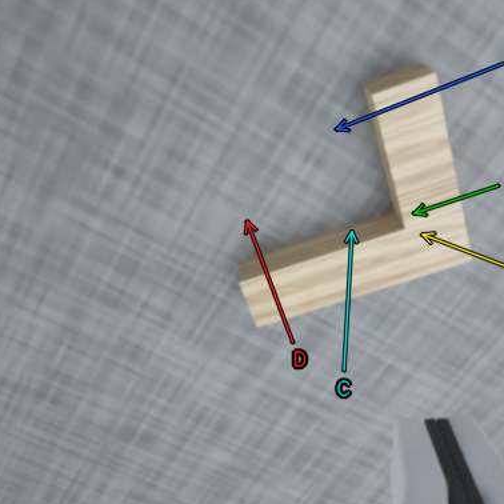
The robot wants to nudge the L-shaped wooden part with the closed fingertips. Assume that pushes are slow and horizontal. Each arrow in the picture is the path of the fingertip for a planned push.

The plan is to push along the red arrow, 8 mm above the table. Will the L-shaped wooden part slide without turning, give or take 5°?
No
